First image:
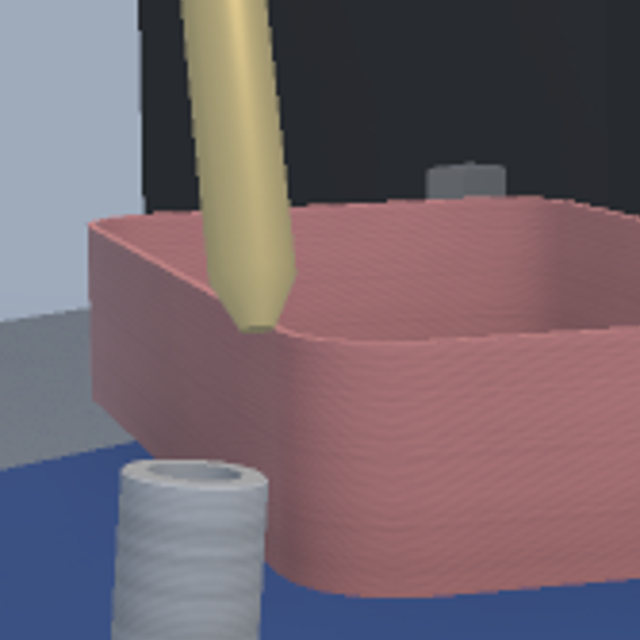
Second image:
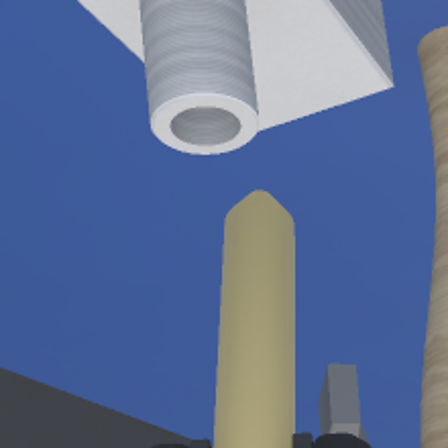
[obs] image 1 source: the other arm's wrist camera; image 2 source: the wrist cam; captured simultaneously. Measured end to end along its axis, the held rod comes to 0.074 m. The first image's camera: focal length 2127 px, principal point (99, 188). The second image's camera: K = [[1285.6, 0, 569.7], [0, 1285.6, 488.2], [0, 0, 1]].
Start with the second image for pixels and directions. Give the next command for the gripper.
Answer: Tilt the held rod's back end 5° to the right and 22° away from the viewer, pivoting on its tip. Move the held rod 6.4 mm to the left and 3.7 mm away from the viewer. Then push it straight in.
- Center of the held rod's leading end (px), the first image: (257, 329)
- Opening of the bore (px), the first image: (194, 471)
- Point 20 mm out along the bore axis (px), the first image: (206, 280)
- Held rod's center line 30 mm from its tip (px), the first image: (230, 65)
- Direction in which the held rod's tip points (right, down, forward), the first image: [0.08, 0.95, -0.31]
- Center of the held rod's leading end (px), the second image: (260, 200)
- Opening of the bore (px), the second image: (205, 126)
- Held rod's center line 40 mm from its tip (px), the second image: (255, 409)
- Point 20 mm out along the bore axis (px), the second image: (218, 249)
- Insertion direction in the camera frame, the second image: [-0.17, -0.94, 0.28]
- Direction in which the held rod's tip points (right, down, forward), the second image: [-0.13, -0.77, 0.62]
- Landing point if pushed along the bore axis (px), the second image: (249, 110)
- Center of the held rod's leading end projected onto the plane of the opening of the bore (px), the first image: (249, 467)
